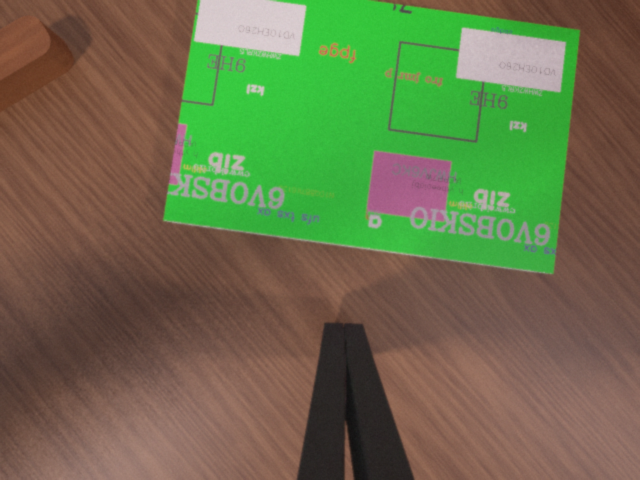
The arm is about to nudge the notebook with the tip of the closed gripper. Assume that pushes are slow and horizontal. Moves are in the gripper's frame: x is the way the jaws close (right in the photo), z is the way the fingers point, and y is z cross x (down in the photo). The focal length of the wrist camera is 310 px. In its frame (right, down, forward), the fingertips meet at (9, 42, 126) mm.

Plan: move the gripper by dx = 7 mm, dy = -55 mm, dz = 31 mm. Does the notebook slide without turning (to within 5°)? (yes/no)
yes
